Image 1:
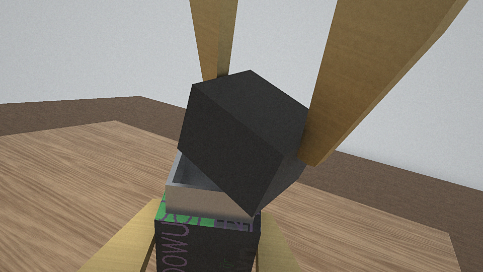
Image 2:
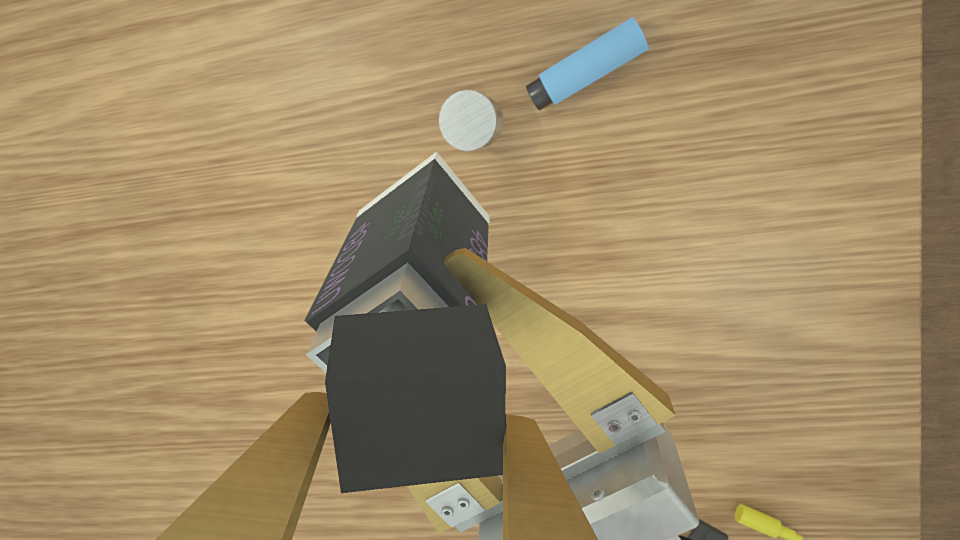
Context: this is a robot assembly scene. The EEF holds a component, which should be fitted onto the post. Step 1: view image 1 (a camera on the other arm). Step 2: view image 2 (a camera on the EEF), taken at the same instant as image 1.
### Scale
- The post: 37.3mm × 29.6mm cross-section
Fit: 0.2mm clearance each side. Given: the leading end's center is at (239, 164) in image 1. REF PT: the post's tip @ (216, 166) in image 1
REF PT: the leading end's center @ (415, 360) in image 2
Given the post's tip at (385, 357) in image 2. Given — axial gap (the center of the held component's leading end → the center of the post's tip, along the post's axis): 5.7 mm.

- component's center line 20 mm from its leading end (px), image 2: (418, 404)

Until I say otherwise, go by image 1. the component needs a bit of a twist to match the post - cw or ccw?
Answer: ccw

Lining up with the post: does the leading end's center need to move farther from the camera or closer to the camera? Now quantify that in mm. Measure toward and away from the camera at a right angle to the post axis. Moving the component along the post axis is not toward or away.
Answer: 3.3 mm farther

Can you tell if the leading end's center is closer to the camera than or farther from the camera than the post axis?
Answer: closer

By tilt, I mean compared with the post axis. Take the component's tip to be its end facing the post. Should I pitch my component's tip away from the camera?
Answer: No.

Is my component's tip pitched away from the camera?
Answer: Yes.

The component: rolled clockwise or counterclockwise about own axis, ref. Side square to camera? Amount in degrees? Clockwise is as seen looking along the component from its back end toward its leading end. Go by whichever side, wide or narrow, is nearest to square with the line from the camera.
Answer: 26 degrees clockwise
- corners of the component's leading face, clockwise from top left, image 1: (176, 148), (230, 125), (298, 179), (251, 218)

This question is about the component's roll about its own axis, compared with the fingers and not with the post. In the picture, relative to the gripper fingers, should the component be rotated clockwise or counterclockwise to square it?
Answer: It should be rotated clockwise.

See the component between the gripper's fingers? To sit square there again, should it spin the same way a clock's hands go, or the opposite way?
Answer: It should spin the same way as a clock's hands, by 8°.

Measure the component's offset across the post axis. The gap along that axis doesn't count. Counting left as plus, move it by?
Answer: 9.5 mm

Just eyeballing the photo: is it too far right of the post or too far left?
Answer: It's too far right.
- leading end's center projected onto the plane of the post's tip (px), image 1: (237, 174)
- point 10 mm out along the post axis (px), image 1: (218, 148)

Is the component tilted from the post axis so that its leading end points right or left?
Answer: left
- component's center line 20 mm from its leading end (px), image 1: (255, 127)
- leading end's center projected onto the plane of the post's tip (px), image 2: (417, 348)

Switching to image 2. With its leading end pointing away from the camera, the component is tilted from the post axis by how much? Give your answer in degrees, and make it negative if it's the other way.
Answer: 6

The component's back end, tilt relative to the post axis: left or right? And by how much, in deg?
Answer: 9 degrees right

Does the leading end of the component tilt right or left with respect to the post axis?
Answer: left
